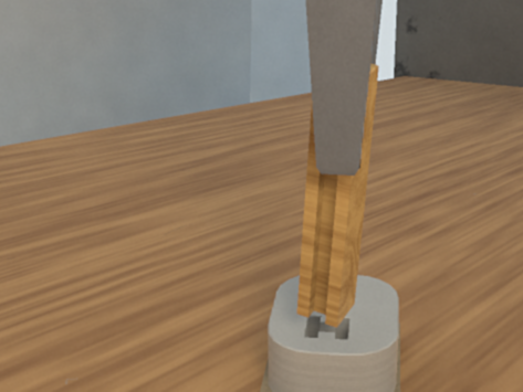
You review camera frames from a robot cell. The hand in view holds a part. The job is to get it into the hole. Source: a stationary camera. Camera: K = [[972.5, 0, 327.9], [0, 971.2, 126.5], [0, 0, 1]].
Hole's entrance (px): (327, 327)
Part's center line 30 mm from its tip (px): (335, 200)
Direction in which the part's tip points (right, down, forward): [-0.07, 0.89, 0.45]
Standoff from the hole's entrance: 8.6 mm
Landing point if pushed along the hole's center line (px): (325, 342)
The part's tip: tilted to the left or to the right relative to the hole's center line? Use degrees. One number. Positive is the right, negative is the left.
-3
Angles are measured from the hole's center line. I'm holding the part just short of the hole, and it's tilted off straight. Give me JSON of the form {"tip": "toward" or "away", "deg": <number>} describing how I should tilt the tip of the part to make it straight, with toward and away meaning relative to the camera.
{"tip": "toward", "deg": 8}
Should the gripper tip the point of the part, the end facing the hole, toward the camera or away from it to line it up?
Toward the camera
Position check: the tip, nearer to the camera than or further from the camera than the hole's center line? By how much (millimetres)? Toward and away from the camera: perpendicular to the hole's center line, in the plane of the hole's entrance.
Nearer, 7.1 mm
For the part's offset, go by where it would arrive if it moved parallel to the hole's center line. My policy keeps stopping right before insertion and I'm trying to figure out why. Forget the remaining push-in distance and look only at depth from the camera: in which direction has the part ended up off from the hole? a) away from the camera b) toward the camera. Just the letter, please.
b
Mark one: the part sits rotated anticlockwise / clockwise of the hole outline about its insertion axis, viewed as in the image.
clockwise
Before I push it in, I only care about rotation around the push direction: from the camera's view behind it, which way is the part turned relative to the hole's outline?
Clockwise
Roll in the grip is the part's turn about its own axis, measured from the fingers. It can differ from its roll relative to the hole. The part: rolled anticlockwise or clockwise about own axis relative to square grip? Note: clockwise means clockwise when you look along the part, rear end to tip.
Clockwise
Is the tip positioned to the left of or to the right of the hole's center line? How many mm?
Left, 0.5 mm
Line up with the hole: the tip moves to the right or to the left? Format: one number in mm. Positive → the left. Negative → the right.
-0.5
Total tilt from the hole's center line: 9°
